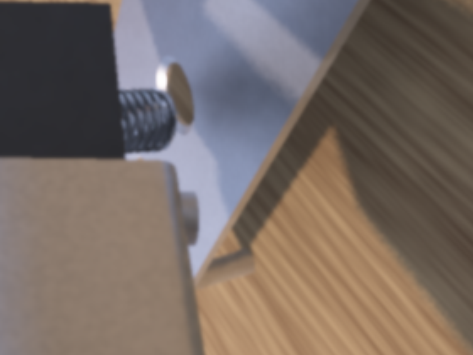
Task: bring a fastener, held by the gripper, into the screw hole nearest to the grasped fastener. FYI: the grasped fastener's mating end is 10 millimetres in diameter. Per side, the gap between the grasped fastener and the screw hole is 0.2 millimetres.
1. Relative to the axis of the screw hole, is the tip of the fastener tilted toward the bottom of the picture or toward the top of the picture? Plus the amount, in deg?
down, 10°
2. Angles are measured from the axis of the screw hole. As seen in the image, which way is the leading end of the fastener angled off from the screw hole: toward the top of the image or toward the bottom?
bottom
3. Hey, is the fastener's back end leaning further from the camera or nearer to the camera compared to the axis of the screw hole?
nearer
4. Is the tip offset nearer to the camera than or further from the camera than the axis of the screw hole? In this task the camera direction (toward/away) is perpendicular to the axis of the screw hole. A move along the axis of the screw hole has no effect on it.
nearer
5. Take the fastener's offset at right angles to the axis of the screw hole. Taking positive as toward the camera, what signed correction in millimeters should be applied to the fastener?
-2.4 mm
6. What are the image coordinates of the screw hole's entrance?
(175,95)
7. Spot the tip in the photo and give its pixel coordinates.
(159,120)
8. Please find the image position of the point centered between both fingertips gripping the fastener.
(23,98)
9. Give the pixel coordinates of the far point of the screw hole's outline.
(163,99)
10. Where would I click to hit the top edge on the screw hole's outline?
(167,63)
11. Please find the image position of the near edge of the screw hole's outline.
(188,91)
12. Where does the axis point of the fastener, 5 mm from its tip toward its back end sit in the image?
(131,121)
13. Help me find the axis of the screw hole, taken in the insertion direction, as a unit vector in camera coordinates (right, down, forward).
[0.94, -0.25, 0.22]
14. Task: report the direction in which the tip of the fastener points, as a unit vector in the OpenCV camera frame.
[0.89, -0.06, 0.46]
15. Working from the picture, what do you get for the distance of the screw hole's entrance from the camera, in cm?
13.6 cm
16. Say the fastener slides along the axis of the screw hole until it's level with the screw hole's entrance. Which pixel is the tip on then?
(186,113)
